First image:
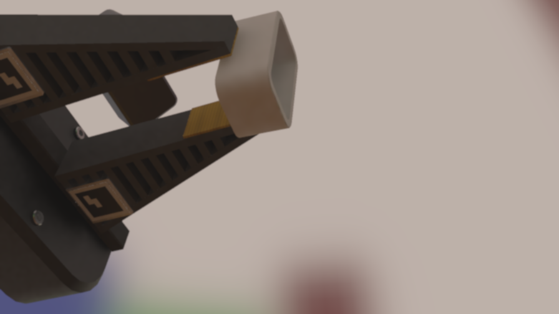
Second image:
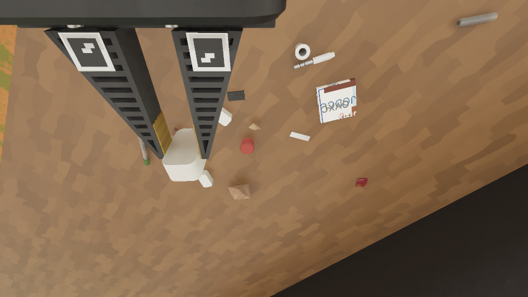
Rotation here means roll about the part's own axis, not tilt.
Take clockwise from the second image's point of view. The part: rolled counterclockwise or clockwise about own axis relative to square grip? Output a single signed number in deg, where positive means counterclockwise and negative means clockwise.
-2

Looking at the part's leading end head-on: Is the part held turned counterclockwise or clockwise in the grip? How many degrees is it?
2° counterclockwise
